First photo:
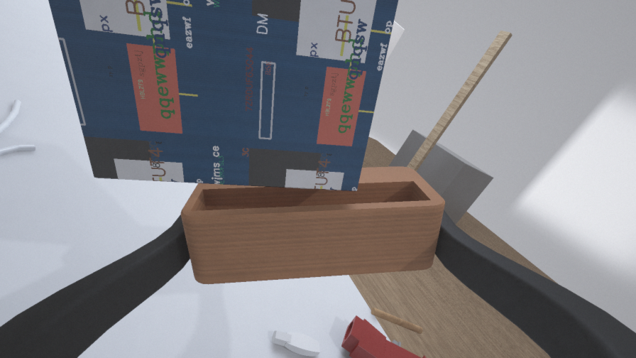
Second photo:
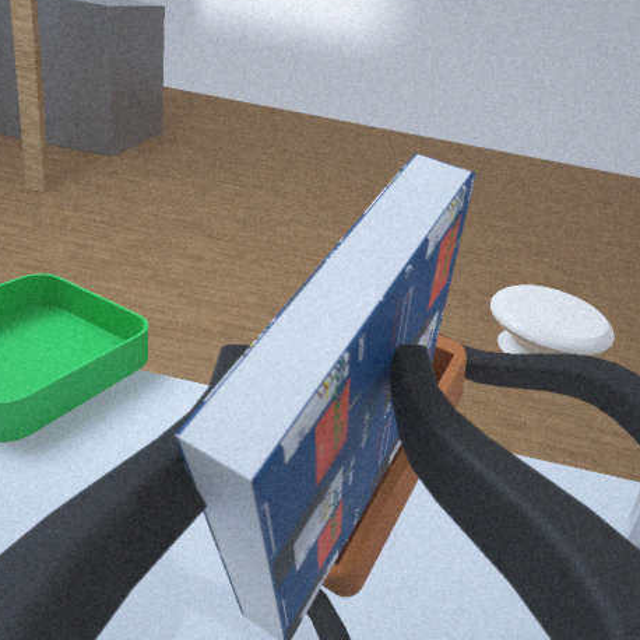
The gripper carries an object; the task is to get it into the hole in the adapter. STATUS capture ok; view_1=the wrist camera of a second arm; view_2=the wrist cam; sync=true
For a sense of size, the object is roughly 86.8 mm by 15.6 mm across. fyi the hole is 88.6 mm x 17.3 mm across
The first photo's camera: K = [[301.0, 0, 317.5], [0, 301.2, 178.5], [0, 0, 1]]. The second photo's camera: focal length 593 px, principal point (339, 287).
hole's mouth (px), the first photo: (313, 194)
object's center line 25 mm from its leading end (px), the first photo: (236, 107)
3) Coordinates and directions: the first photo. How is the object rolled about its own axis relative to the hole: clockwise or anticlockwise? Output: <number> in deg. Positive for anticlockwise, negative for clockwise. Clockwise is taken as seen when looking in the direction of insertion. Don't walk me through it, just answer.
+1
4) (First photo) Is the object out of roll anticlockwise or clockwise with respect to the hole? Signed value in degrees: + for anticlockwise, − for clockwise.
+1
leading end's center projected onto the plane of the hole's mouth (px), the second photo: (345, 509)
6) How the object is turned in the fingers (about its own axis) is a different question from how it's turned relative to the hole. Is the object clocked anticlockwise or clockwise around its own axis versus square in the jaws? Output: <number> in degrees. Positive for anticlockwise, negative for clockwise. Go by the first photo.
-31
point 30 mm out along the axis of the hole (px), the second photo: (375, 397)
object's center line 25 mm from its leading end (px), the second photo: (344, 463)
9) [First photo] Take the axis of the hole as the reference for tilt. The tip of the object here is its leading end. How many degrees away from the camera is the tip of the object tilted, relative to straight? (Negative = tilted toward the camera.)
5°
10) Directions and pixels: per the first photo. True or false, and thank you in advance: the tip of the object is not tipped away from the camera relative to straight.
False
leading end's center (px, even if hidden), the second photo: (342, 498)
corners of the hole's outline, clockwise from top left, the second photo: (414, 337), (454, 354), (337, 565), (293, 537)
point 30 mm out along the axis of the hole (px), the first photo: (313, 118)
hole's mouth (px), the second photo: (380, 437)
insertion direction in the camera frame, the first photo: [0.00, 0.91, 0.41]
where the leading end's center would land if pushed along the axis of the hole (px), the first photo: (239, 199)
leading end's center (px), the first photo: (237, 175)
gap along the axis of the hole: 10 mm
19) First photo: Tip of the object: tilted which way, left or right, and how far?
6° to the left
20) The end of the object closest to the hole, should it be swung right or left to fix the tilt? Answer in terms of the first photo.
It should be swung right.
